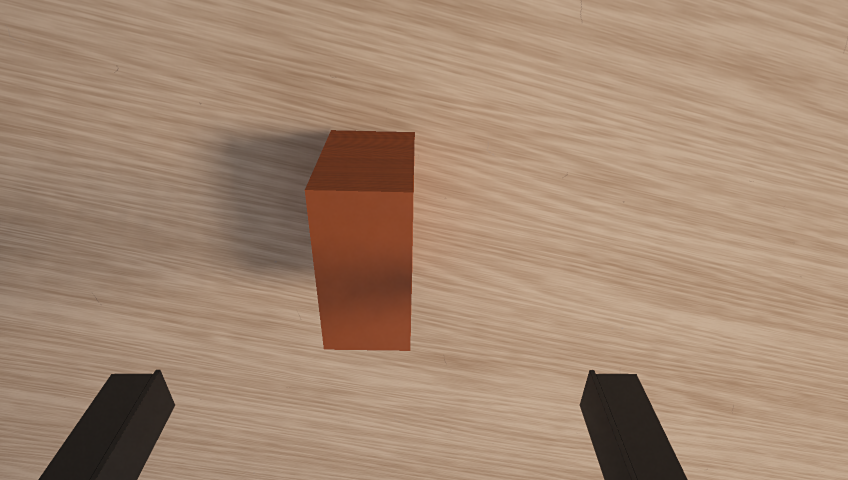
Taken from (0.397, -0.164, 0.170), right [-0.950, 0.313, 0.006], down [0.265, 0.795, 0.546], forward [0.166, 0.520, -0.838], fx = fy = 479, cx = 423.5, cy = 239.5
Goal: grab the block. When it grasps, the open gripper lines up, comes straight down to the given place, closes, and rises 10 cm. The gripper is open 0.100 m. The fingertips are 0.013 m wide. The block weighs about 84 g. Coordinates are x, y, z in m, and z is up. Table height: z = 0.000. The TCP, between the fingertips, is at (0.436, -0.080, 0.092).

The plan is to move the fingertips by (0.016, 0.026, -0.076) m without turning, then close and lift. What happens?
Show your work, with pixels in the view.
Open fingertips: (253, 286) and (499, 286)
Their height above the table: 0.016 m
Way in: clear.
The fingers overlap it by 0.032 m from their tips.
Width at the pads: 0.030 m
Once gripped, the pads press on it head-on.
Weight: about 84 g
Center of mass: (370, 238), 0.029 m horizontally from the middle of where it's gripped
The pads can hold that.
Answer: It's held firmly, and lifts cleanly.

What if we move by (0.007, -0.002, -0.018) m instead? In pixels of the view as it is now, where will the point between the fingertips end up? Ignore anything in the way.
(354, 337)

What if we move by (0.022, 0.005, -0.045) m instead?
(331, 302)

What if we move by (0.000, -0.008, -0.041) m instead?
(377, 260)

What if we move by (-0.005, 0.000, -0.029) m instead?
(400, 303)

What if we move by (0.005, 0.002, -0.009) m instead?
(365, 368)

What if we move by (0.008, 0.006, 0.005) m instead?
(355, 427)
